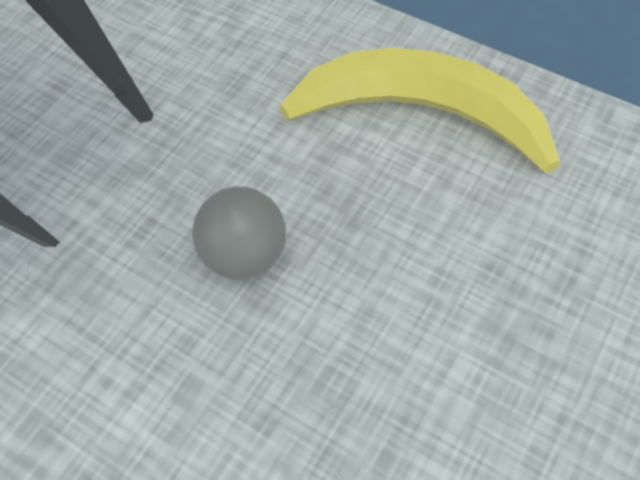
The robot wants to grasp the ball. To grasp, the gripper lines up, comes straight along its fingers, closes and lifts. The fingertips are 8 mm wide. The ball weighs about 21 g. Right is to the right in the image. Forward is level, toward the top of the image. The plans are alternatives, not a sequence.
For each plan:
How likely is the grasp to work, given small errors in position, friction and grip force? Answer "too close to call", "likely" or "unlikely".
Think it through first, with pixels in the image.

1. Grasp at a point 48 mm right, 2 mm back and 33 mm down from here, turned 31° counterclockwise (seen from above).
Open fingertips: [232, 166] and [237, 291]
Their height above the table: 26 mm
Way in: clear.
The fingers overlap it by 15 mm from their tips.
Width at the pads: 38 mm
Once gripped, the pads press on it about 15° from head-on.
Weight: about 21 g
Center of mass: [239, 233]
The pads can hold that.
Answer: likely

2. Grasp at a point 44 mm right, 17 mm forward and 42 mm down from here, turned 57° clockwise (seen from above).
Open fingertips: [161, 210] and [300, 193]
Their height above the table: 17 mm
Way in: clear.
The fingers overlap it by 7 mm from their tips.
They only catch its edge, so the first finger pushes it aside.
Answer: unlikely

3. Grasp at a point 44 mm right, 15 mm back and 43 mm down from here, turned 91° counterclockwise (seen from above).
Open fingertips: [162, 240] and [291, 292]
Their height above the table: 16 mm
Way in: clear.
The fingers overlap it by 12 mm from their tips.
They meet a corner or a slope.
That's too steep for friction to hold.
Answer: unlikely
